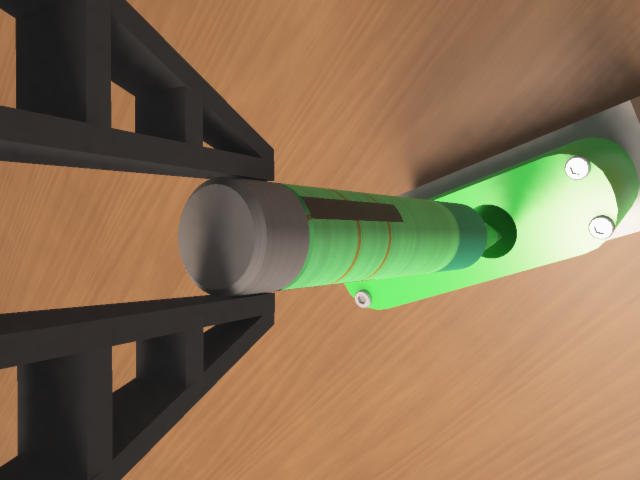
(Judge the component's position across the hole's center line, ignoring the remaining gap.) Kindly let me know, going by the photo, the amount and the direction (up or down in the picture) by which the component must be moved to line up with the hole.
Down, 1 mm
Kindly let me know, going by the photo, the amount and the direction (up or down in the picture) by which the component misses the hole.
Up, 1 mm
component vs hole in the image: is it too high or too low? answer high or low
high
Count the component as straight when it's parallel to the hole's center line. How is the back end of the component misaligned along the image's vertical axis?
Tilted up
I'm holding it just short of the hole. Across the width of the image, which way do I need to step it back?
To the left.
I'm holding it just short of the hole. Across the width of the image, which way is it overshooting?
To the right.
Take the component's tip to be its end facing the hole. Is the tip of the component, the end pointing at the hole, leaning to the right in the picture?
Yes
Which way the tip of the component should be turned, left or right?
It should be turned to the left.
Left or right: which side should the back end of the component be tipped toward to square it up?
Right
